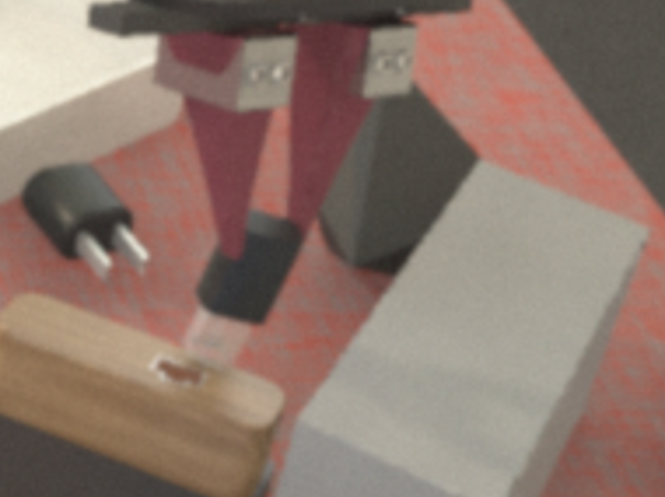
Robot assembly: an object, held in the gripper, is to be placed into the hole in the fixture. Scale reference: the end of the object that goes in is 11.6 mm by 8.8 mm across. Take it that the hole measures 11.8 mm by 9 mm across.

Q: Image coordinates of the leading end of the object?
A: [206, 355]
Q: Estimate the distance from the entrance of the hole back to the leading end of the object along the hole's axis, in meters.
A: 0.0011
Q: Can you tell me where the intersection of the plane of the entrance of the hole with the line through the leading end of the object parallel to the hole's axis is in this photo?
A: [205, 359]
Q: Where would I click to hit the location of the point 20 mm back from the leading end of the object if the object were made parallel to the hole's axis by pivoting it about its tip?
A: [226, 286]
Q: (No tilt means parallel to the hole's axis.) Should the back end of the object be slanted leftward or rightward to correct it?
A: It should be slanted leftward.
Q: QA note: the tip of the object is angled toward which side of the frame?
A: Left
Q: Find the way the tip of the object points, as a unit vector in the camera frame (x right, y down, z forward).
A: [-0.33, 0.86, 0.39]
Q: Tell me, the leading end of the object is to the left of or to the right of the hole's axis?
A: right
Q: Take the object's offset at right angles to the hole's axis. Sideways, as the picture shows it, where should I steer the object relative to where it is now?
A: Further left
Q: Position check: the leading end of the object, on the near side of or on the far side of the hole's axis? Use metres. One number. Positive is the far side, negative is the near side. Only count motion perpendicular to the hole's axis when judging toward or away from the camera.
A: 0.0098
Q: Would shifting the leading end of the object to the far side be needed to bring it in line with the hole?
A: no
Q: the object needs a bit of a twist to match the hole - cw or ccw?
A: cw
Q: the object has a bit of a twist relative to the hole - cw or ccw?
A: ccw
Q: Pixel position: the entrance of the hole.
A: [179, 371]
